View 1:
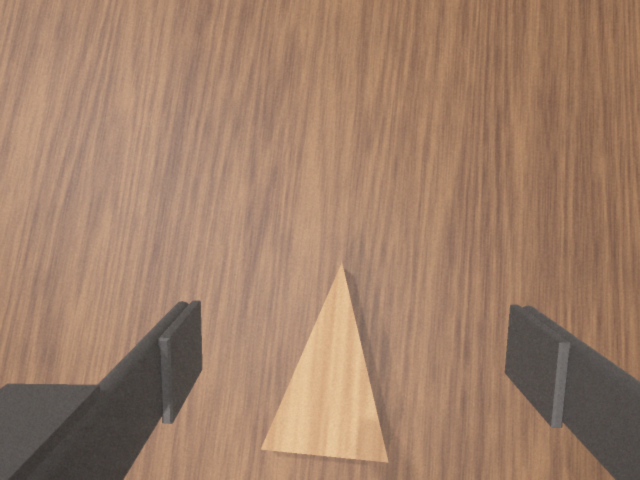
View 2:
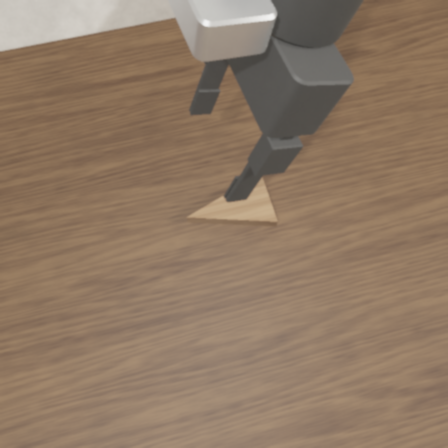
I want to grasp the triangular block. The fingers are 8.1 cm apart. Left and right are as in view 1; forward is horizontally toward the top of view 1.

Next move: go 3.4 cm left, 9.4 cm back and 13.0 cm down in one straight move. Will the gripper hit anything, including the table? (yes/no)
yes
